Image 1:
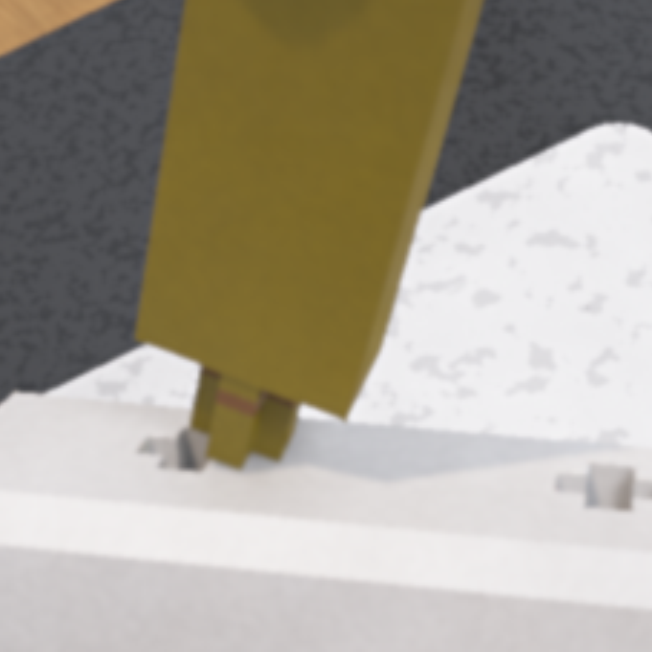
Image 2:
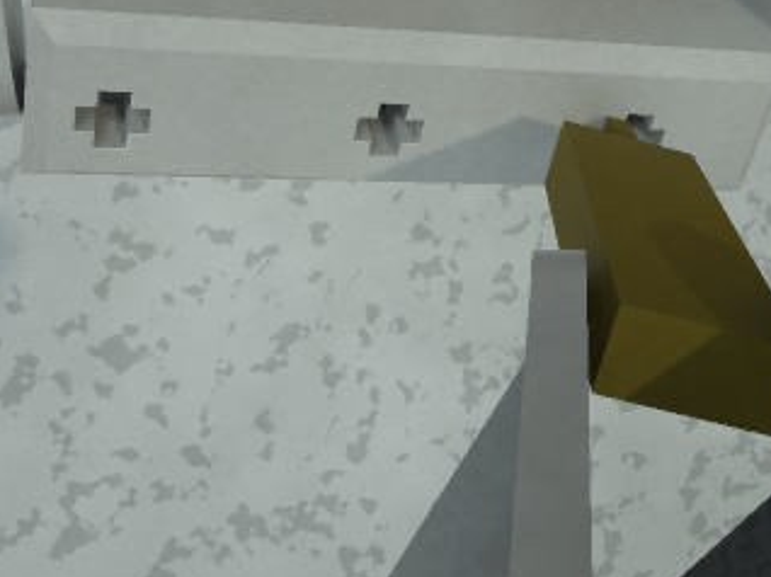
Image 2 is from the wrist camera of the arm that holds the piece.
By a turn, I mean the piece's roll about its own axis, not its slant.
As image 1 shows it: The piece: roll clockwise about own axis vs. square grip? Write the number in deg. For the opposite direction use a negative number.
+17
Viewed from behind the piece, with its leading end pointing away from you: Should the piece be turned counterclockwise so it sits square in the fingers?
yes
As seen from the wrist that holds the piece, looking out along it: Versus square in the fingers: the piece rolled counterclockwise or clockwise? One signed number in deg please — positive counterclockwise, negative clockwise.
-17
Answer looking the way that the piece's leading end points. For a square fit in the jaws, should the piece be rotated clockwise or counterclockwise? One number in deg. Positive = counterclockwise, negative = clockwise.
+17
